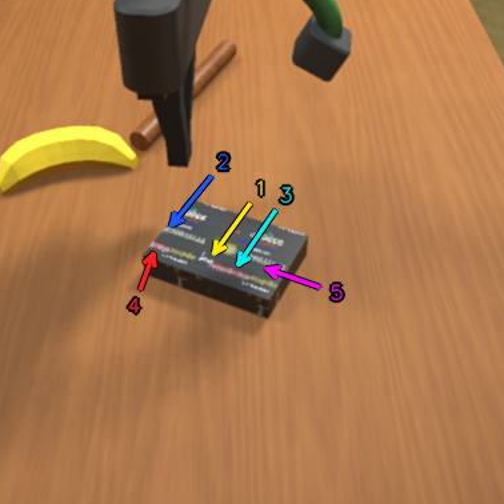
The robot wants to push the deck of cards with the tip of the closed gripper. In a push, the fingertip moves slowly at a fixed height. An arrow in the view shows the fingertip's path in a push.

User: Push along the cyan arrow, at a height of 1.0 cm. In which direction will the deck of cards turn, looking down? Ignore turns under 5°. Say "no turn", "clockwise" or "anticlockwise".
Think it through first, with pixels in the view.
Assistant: The push goes from (275, 211) to (238, 264).
In the view, it goes mostly down.
The center of mass is at (226, 255).
The push's line passes right of the center of mass.
Pushing down, right of the center of mass, turns it clockwise.
Answer: clockwise
